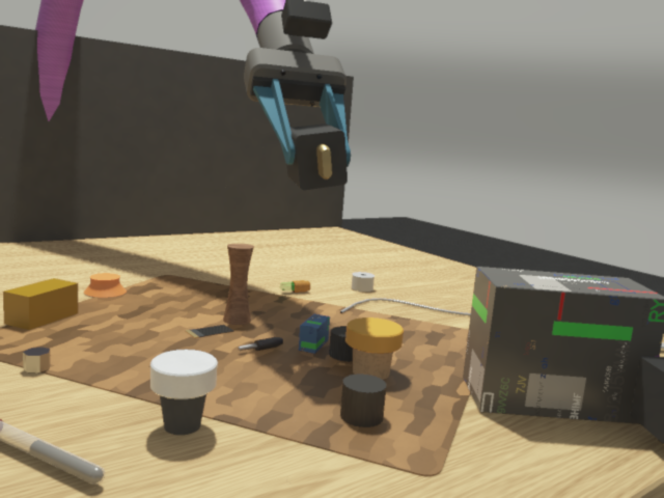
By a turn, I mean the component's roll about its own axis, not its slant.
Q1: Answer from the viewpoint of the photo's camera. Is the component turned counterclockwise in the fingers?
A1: yes

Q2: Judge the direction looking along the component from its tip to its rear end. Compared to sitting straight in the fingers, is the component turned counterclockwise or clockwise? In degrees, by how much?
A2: counterclockwise, 10°

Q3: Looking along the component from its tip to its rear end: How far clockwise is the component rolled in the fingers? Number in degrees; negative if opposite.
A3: -10

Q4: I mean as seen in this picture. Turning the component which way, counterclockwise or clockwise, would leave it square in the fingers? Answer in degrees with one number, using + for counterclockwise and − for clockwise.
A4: -10
